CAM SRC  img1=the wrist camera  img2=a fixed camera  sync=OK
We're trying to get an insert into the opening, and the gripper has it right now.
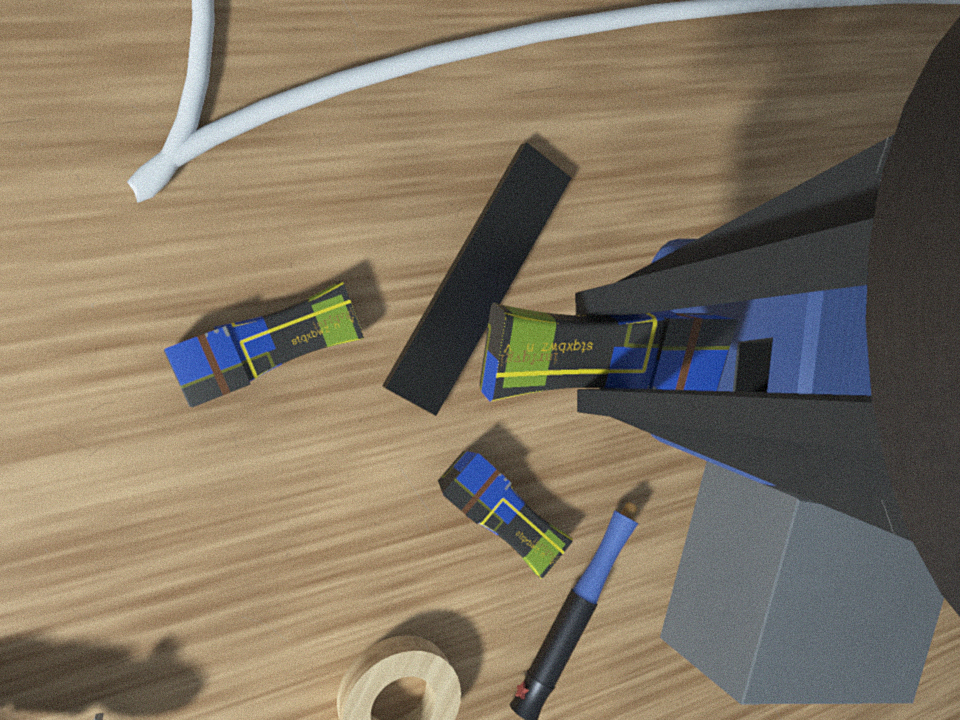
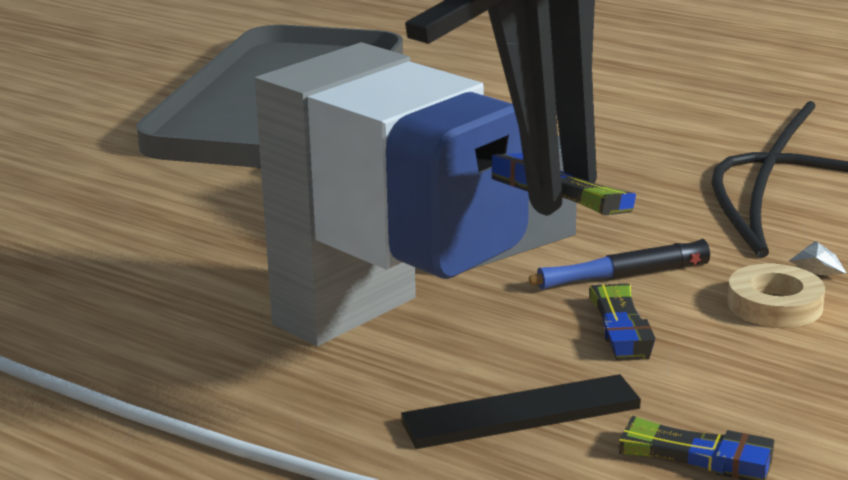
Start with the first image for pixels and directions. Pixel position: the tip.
(713, 350)

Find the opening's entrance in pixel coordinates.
(750, 377)

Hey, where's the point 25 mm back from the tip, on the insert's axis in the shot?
(614, 351)

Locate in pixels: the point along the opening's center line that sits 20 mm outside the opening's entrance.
(677, 379)

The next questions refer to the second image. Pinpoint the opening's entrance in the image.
(492, 154)

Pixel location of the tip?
(504, 165)

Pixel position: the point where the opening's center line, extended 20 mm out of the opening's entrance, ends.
(533, 168)

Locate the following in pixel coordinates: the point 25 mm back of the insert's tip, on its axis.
(558, 183)

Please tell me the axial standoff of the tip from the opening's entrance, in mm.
11.8 mm

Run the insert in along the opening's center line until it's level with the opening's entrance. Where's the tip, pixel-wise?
(480, 157)

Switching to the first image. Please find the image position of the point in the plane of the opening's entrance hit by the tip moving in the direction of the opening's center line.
(756, 350)

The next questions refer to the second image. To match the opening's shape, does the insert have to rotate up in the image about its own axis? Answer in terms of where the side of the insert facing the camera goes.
no

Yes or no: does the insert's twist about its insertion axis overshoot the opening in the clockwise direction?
Yes

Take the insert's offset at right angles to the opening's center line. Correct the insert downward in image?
No

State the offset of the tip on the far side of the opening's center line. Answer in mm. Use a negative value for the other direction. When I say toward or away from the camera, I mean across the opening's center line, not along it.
-5.8

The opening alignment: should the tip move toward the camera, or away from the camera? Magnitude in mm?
away, 5.8 mm
